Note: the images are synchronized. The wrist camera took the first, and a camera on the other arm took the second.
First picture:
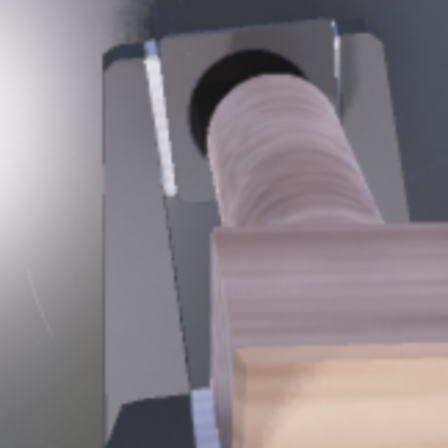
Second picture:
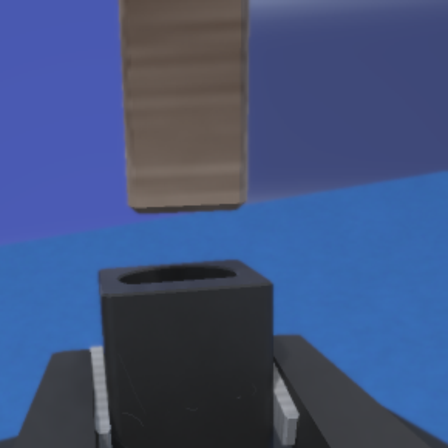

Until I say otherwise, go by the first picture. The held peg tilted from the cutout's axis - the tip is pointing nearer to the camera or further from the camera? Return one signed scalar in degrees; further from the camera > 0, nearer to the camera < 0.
-2.6
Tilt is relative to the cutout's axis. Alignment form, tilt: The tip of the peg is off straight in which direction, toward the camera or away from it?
The tip is off straight by 2.6° toward the camera.
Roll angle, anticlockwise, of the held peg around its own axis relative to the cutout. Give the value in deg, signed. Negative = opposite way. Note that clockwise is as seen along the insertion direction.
-6.3
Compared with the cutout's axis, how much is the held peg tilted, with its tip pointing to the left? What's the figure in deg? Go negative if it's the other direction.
0.2
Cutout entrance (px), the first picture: (253, 115)
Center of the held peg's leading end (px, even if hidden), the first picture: (272, 137)
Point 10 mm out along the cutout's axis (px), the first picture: (258, 136)
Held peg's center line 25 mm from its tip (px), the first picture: (294, 205)
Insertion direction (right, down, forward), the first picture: [-0.08, -0.55, 0.83]
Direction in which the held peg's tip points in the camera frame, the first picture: [-0.10, -0.58, 0.81]
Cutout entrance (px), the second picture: (177, 274)
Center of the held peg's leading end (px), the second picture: (187, 209)
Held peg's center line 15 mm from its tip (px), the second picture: (185, 112)
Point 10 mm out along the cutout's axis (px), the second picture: (175, 214)
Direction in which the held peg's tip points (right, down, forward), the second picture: [0.05, 0.94, 0.33]
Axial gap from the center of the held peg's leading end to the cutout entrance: 0.0108 m
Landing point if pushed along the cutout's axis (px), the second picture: (189, 274)
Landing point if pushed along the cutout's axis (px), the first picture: (266, 115)
